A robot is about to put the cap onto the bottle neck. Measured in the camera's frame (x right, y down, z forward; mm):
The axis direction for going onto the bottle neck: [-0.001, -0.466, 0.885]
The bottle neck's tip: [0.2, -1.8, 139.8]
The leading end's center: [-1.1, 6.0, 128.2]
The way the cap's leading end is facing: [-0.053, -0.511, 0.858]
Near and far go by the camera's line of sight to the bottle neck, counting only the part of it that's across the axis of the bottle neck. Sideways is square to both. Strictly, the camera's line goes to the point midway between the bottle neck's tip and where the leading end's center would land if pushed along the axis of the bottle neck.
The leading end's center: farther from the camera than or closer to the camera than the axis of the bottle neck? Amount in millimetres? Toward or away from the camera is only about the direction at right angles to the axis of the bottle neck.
farther, 1.5 mm

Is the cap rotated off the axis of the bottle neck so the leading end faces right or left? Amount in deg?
left, 3°

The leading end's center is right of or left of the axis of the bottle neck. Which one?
left

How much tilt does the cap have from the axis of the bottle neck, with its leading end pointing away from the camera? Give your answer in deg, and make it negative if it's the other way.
-3
